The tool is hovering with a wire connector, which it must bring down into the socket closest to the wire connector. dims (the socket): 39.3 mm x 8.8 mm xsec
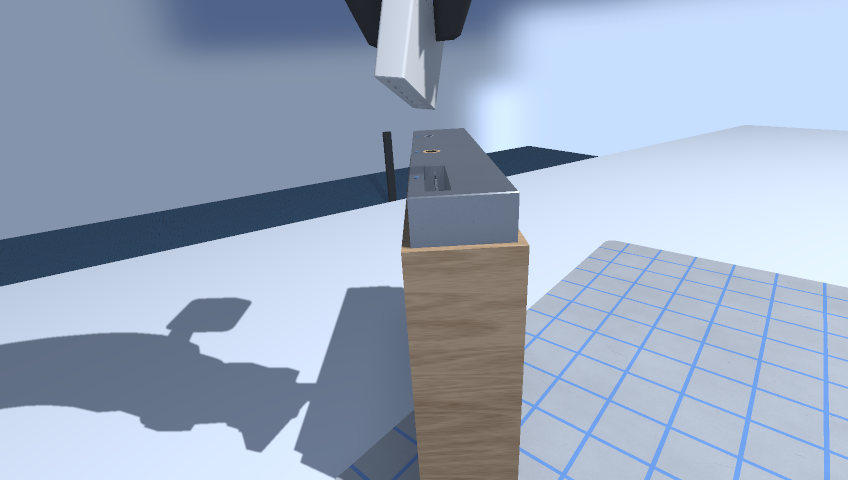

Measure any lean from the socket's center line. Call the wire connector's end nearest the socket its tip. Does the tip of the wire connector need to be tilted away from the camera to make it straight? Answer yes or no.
yes
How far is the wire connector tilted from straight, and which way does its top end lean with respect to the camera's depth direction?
14 degrees, top end away from the camera
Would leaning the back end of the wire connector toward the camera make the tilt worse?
No
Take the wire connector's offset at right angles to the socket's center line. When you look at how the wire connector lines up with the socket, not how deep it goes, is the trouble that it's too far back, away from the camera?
No
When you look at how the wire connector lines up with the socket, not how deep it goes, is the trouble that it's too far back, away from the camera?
No
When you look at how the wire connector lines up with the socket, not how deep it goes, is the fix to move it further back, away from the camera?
Yes
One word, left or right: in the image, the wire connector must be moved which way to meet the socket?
right
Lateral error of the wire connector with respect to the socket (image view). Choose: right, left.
Left
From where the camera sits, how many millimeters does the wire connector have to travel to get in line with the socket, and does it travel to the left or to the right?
7.6 mm, to the right
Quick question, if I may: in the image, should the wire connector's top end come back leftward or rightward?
It should come back 11° leftward.
